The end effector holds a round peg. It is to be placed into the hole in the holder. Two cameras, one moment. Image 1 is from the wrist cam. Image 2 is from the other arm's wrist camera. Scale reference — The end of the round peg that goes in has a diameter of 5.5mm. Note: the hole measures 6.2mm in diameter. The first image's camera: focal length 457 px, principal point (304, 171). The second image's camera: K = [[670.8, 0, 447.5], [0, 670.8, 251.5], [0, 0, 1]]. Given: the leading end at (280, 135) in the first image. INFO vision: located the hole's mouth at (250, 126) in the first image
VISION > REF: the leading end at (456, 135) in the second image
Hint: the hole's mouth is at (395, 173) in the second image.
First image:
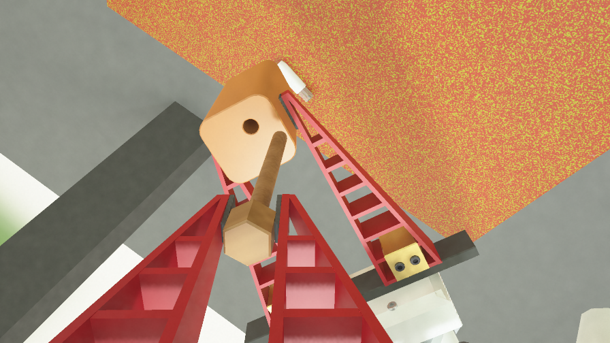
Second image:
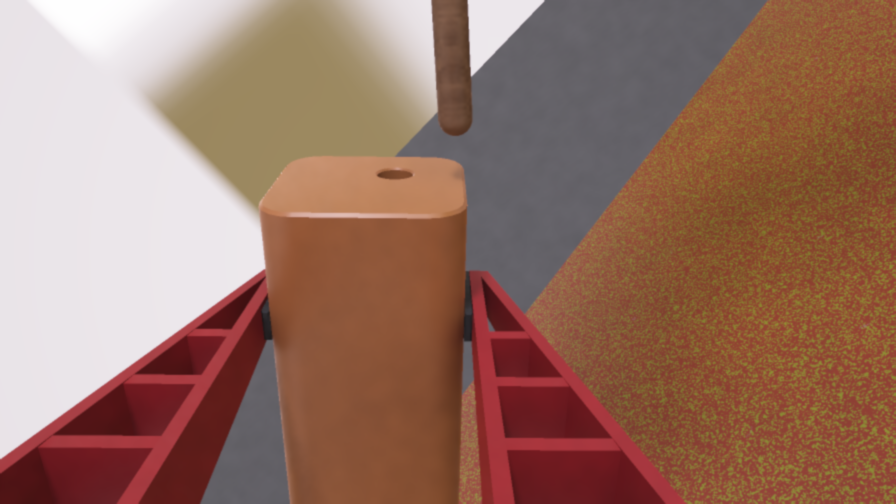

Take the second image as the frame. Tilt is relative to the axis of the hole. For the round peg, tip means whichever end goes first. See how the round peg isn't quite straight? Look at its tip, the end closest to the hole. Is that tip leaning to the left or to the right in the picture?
Right
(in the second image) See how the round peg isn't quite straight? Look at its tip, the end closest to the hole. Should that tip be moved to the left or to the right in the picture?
Left
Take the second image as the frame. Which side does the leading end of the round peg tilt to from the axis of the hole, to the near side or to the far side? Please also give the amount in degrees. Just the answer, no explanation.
2° to the near side
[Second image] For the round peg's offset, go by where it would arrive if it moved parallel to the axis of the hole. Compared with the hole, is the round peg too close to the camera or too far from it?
Too close
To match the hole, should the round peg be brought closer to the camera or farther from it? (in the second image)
Farther
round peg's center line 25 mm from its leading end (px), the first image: (272, 162)
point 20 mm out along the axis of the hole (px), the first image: (245, 145)
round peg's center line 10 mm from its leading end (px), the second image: (453, 71)
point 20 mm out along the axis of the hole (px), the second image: (392, 53)
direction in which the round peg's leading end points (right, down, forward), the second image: [0.05, 0.92, 0.38]
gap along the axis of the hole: 0.84 cm
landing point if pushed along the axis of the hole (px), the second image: (455, 185)
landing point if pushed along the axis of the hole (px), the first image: (281, 128)
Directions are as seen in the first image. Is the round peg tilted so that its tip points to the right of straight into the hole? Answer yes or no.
yes
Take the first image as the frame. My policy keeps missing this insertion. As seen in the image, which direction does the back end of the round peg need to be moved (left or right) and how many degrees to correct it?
Right, 4 degrees
